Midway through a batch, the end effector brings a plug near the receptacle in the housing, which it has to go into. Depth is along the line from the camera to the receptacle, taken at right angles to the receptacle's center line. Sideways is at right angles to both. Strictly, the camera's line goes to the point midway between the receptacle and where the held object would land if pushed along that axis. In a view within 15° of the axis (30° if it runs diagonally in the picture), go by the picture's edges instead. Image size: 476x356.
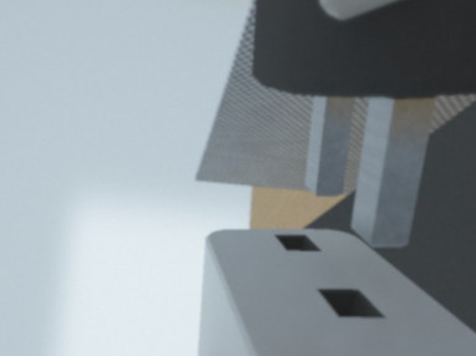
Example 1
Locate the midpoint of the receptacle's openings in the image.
(319, 268)
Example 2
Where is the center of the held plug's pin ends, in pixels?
(345, 212)
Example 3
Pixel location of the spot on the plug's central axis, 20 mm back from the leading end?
(367, 57)
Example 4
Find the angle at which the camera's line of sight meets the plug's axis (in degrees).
74°
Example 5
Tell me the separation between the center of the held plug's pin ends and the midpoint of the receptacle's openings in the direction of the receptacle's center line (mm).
9.1 mm
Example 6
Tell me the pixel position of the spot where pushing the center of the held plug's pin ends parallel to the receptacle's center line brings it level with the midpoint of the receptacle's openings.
(335, 272)
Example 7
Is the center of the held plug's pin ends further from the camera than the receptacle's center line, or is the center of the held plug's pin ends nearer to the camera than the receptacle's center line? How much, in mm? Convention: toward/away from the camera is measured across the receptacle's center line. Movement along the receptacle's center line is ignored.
Nearer, 0.5 mm
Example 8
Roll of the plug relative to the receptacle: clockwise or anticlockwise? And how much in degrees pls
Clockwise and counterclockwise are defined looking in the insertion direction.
Clockwise, 3°
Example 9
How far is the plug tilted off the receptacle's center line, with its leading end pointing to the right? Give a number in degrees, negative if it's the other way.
2
